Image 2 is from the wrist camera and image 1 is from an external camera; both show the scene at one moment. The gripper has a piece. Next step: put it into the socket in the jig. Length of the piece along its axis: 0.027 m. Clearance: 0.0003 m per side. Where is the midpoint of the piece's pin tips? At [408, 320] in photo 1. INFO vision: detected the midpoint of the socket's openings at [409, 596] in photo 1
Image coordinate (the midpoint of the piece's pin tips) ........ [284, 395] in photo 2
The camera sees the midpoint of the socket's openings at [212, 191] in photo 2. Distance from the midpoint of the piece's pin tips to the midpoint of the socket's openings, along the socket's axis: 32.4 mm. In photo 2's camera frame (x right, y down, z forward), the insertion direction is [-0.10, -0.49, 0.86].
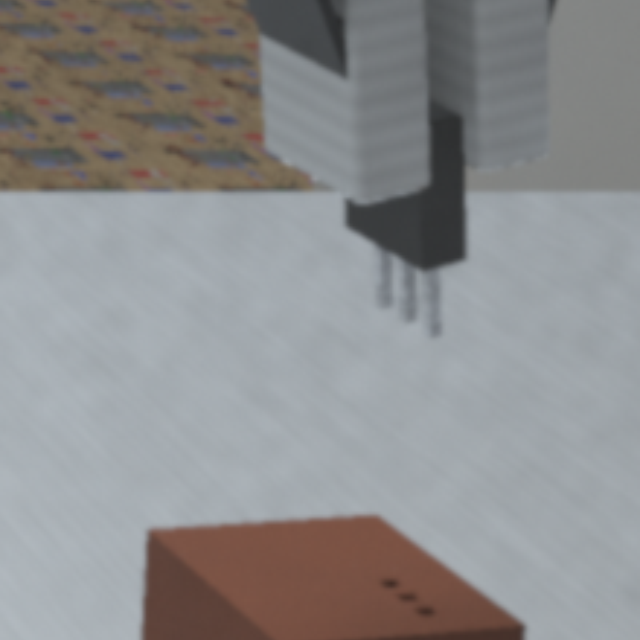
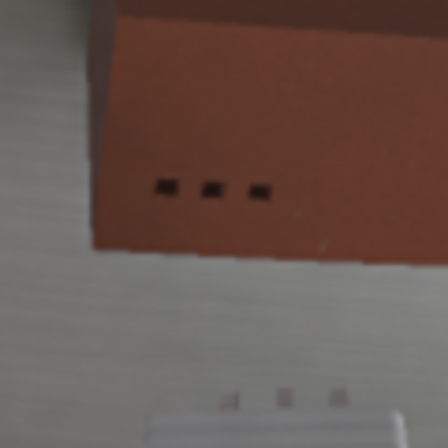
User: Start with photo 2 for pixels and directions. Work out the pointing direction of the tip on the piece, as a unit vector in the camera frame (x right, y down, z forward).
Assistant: [-0.01, -0.33, 0.94]
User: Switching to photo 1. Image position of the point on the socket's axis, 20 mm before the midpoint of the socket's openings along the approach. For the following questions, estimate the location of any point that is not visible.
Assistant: [422, 433]
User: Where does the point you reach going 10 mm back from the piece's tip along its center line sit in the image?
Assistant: [405, 239]
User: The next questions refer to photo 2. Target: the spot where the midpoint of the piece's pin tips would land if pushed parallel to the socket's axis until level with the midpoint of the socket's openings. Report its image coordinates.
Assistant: [251, 187]
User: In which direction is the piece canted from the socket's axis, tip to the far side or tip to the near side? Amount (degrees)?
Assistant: far side, 11 deg
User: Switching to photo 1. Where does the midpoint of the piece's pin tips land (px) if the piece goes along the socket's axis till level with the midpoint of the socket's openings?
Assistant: [388, 585]
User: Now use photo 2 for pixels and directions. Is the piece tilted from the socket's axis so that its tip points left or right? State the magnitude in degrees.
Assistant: right, 4 deg
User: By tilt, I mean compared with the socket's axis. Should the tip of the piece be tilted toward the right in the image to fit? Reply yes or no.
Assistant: no
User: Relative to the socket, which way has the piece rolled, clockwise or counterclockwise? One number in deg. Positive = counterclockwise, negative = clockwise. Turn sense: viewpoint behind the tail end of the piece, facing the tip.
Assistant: 9
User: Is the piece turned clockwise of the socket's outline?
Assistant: No.
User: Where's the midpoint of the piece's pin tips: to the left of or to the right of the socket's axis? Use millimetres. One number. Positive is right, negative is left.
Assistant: 4
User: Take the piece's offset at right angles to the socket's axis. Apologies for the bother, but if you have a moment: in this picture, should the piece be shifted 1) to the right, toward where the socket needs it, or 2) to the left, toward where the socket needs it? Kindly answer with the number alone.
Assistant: 2
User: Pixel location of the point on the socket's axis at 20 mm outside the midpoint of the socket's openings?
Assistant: [227, 313]
